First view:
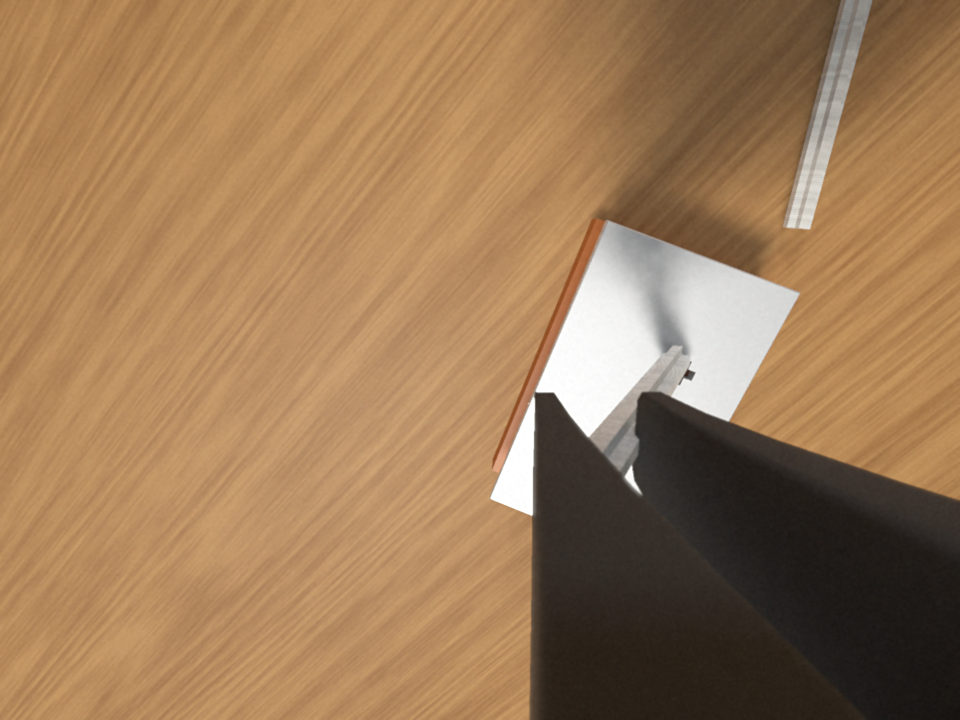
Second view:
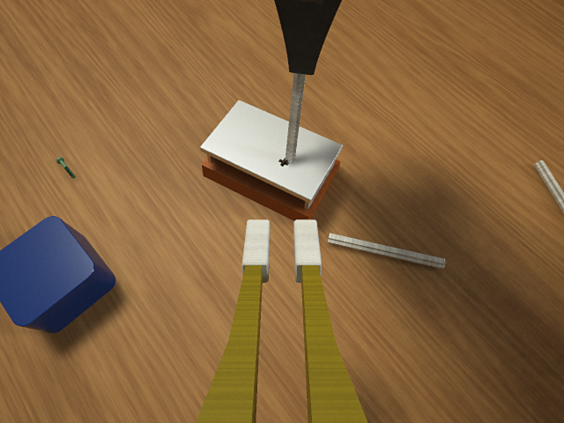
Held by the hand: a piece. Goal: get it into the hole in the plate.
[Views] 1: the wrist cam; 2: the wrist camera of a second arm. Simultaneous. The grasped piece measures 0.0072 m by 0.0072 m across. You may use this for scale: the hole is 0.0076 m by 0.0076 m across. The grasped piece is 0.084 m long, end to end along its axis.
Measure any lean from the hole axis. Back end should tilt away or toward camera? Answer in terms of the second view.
toward
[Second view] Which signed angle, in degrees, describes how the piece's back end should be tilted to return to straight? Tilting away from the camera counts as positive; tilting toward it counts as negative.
-21.8°
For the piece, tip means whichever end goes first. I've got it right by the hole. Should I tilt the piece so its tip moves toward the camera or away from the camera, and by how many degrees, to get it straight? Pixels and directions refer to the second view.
Tip away from the camera, 21.8°
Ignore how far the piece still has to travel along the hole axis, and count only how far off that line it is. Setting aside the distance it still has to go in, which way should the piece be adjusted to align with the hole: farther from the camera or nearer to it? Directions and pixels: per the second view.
Nearer
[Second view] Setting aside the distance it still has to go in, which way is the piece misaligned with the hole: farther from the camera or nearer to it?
Farther
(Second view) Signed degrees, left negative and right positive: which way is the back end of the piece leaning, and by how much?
+1.9°
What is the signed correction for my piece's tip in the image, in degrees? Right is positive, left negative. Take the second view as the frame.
1.9°
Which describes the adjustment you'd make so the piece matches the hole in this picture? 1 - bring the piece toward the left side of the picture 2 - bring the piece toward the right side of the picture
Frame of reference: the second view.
1
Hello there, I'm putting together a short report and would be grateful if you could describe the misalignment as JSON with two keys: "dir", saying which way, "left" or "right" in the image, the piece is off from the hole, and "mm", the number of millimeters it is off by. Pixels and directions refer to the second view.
{"dir": "right", "mm": 4.4}
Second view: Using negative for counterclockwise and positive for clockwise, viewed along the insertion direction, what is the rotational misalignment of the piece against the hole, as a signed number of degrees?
-20.2°
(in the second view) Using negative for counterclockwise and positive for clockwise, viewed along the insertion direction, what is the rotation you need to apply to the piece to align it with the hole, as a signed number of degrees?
+20.2°
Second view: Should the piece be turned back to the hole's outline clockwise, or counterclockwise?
clockwise
